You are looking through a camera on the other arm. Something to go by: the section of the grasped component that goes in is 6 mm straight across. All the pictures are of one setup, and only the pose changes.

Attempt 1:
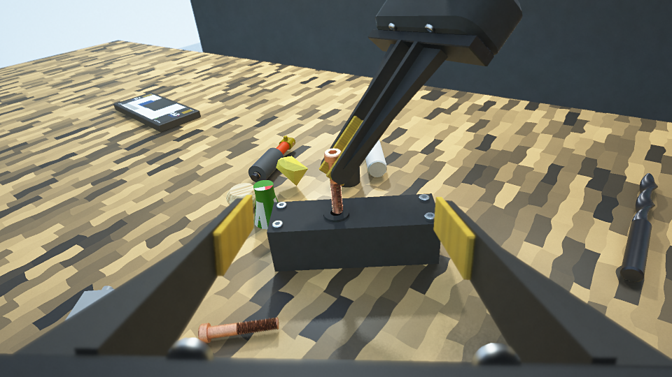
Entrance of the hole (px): (336, 212)
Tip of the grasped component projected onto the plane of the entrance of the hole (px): (337, 211)

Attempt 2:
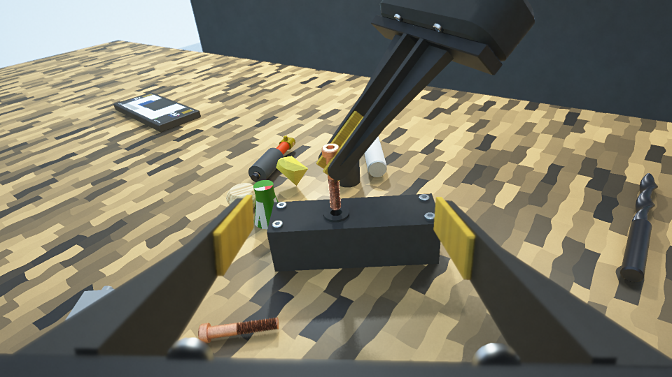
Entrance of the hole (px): (336, 212)
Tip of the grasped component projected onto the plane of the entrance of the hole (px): (336, 212)

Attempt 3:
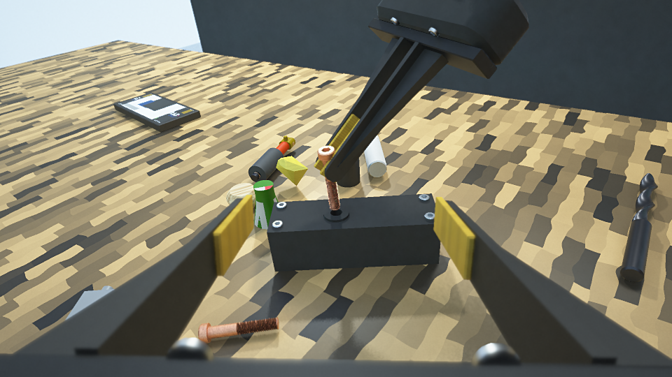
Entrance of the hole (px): (336, 212)
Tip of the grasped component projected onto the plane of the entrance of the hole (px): (335, 210)

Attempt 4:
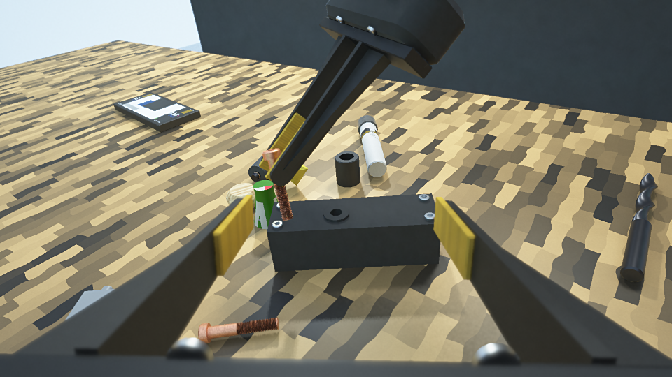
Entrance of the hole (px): (336, 212)
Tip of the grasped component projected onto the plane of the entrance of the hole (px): (289, 228)

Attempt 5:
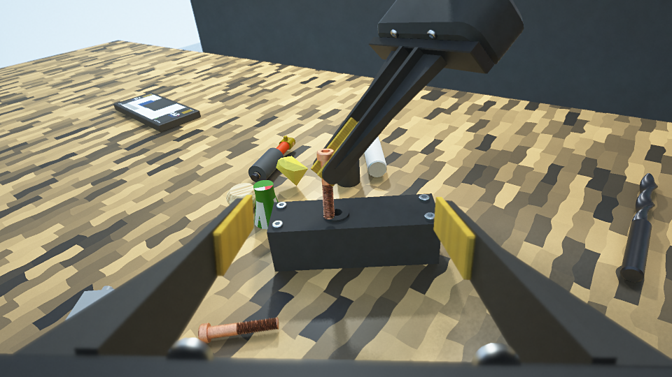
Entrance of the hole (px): (336, 212)
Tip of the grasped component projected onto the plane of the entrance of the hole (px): (329, 221)

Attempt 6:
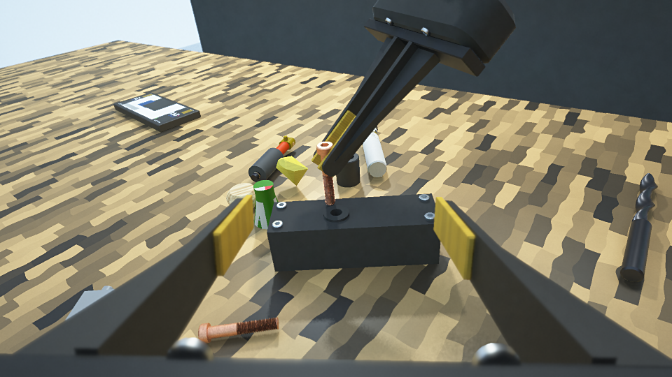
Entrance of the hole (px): (336, 212)
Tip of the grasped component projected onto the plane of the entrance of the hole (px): (330, 202)

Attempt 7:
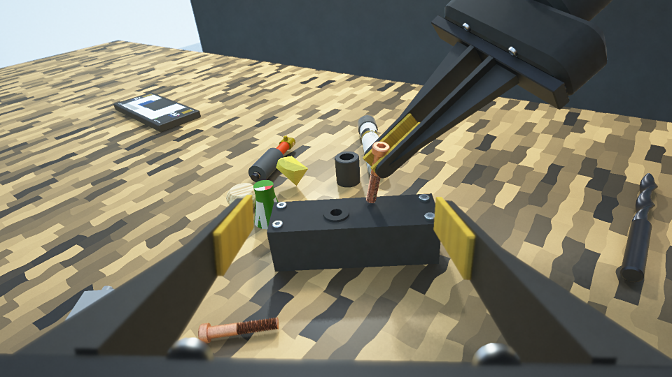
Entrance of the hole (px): (336, 212)
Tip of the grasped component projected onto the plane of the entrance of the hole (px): (370, 201)

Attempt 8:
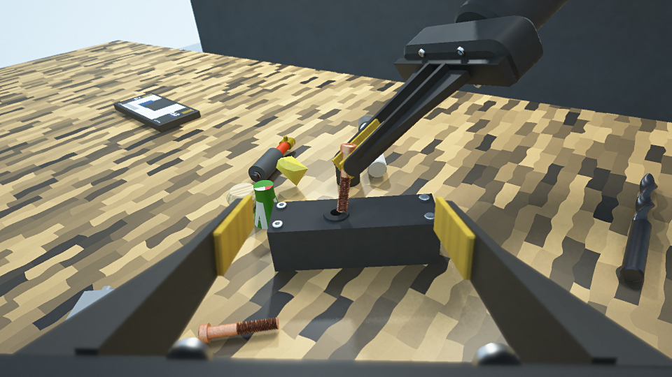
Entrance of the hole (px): (336, 212)
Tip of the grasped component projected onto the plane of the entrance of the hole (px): (342, 213)
